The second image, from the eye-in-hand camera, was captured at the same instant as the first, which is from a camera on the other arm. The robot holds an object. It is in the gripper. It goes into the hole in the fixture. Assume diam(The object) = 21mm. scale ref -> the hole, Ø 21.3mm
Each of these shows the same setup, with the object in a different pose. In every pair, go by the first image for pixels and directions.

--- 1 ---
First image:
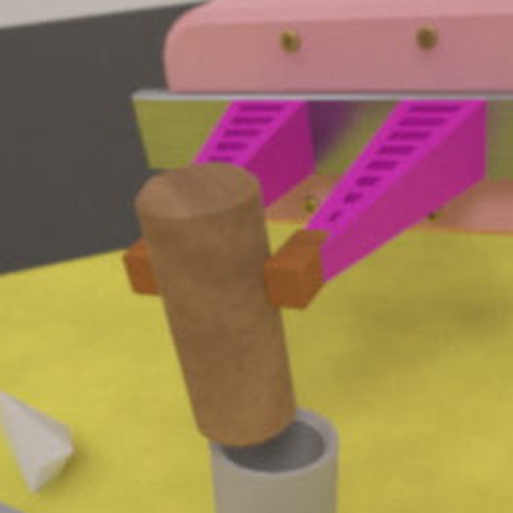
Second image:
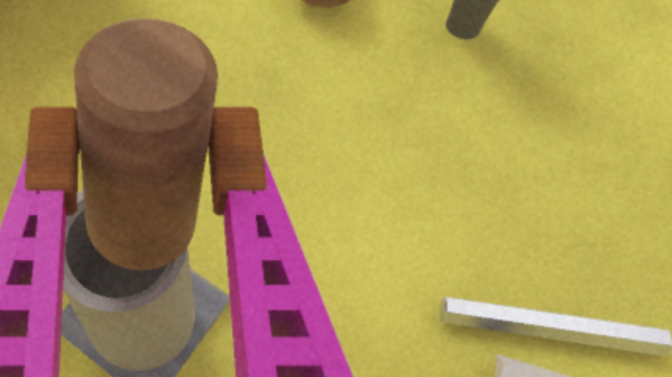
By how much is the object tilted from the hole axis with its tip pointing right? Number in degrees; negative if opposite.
8
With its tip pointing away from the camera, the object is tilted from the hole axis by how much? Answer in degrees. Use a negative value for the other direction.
2
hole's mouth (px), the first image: (274, 438)

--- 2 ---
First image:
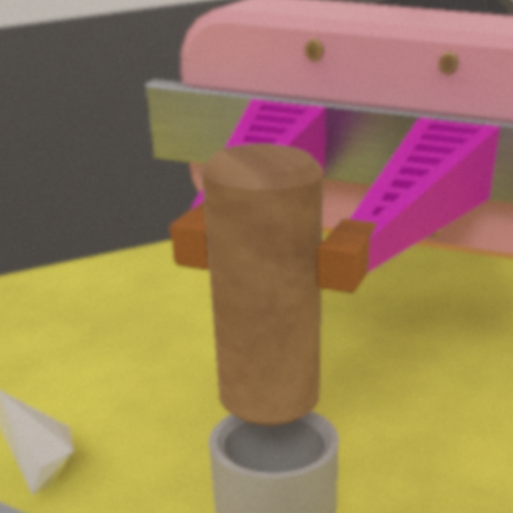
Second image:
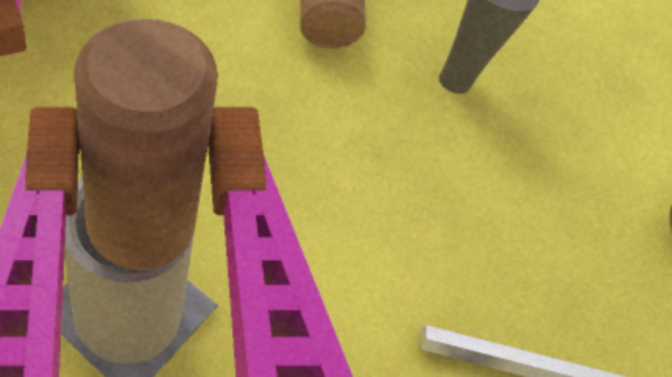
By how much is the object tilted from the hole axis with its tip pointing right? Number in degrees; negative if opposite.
0
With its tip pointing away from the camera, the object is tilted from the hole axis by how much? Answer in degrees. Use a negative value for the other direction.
0
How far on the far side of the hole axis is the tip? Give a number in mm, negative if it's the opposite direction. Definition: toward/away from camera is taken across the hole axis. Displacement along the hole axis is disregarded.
5
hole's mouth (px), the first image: (274, 438)

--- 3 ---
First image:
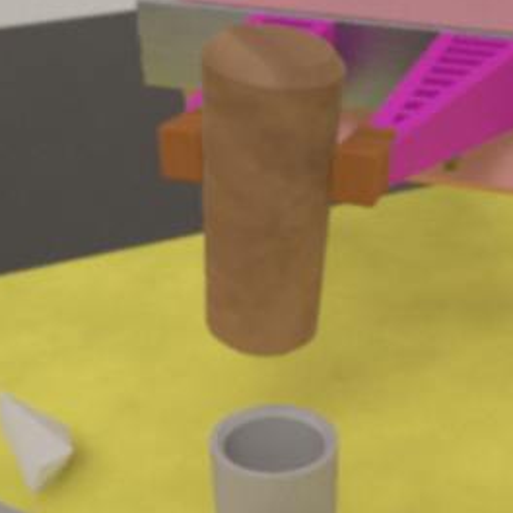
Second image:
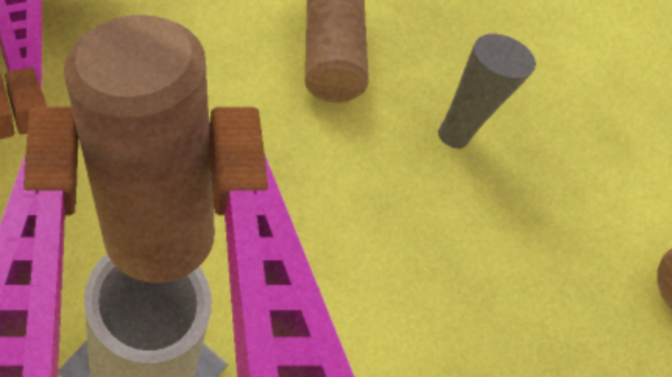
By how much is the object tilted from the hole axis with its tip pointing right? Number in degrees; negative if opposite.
-4
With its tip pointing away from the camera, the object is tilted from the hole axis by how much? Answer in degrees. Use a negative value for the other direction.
9
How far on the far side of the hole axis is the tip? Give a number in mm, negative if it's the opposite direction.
-1
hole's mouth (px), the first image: (274, 438)

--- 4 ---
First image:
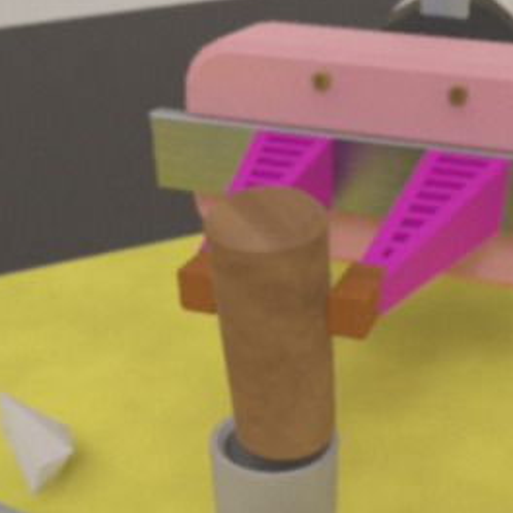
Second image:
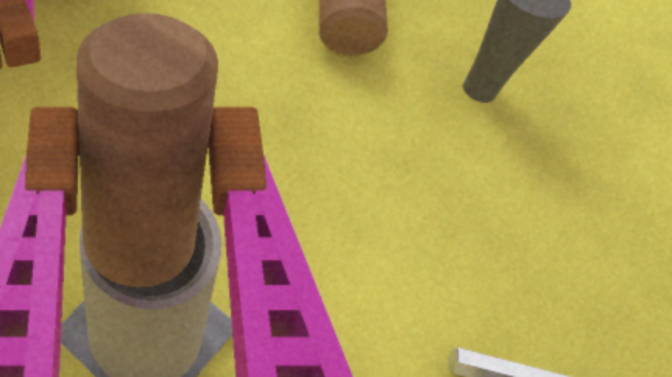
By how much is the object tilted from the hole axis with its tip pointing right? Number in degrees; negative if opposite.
4
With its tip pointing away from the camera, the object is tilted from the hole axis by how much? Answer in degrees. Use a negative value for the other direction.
7
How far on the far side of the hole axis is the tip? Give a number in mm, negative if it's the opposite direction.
0
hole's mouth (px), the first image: (274, 438)

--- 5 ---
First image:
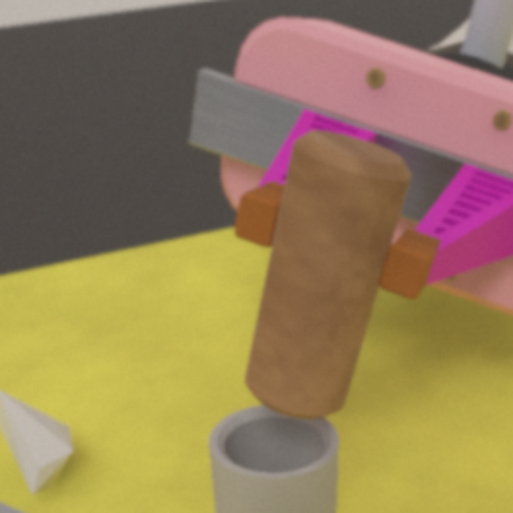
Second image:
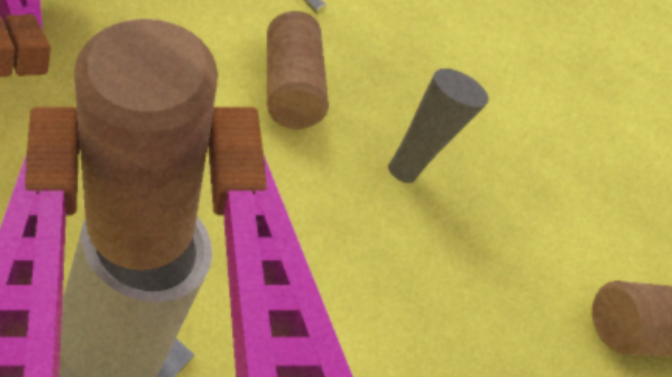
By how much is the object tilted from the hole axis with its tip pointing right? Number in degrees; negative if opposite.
-13
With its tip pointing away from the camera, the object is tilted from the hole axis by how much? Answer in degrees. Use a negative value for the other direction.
-4
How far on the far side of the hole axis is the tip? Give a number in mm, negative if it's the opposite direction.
1
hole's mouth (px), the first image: (274, 438)

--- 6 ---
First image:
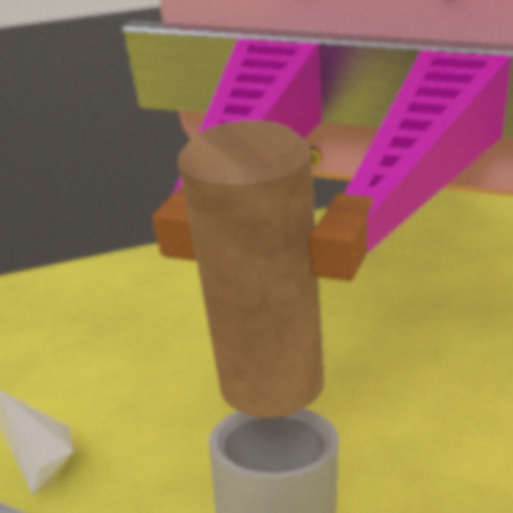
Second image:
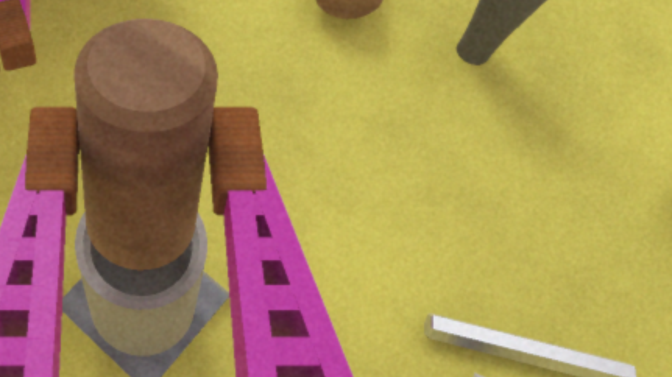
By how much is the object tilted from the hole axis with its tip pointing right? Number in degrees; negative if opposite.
4
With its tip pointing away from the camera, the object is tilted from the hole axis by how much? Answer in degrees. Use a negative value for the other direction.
7
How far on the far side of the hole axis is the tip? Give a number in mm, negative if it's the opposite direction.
0
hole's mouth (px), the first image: (274, 438)
